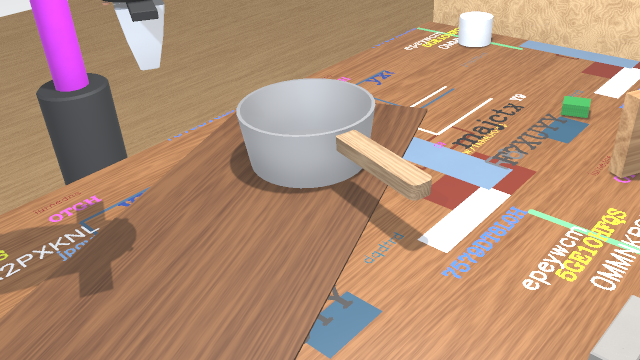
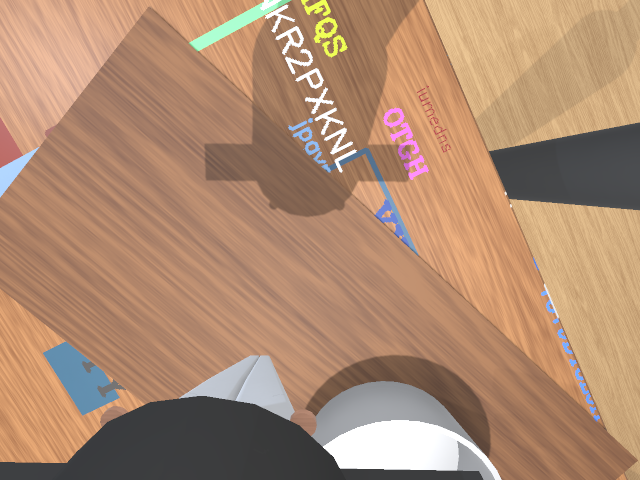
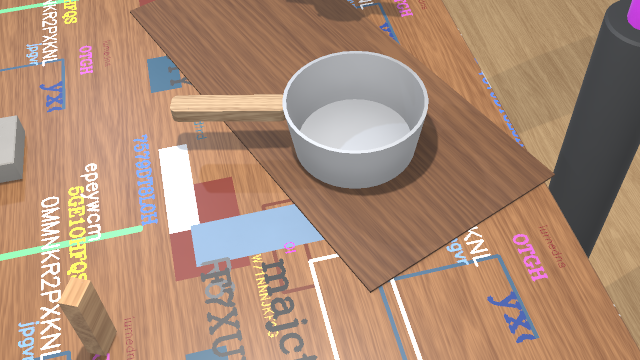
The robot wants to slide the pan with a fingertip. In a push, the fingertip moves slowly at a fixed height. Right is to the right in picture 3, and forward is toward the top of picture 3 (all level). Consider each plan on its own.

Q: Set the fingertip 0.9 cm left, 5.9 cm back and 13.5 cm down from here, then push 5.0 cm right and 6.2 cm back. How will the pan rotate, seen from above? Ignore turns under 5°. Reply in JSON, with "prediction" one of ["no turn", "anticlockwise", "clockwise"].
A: {"prediction": "clockwise"}

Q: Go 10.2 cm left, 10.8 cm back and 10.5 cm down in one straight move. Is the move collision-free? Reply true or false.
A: true

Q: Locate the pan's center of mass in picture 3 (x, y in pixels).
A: [348, 126]
